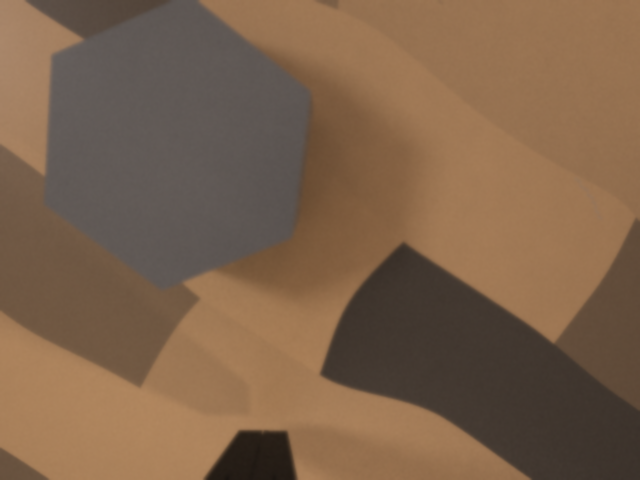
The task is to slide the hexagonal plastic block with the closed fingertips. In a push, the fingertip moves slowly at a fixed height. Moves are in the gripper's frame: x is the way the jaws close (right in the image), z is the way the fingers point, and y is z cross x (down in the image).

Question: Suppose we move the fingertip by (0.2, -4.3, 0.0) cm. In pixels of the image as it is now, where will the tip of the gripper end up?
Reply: (273, 203)

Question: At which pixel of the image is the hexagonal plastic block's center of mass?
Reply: (192, 150)

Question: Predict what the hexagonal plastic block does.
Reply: It slides, and turns counterclockwise by about 15° (seen from above).

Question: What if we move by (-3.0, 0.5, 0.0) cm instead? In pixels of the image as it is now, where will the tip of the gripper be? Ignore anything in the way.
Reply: (95, 471)

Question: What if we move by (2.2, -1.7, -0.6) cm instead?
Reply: (396, 369)

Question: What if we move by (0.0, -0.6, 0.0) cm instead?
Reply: (263, 416)
